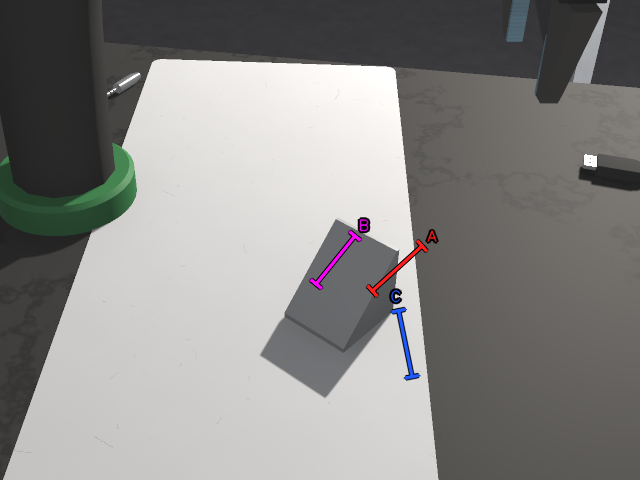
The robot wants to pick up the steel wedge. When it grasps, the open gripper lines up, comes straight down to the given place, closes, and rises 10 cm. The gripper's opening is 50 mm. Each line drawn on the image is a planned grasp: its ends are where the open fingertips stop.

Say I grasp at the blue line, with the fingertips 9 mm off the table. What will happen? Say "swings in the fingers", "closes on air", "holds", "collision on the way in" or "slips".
collision on the way in
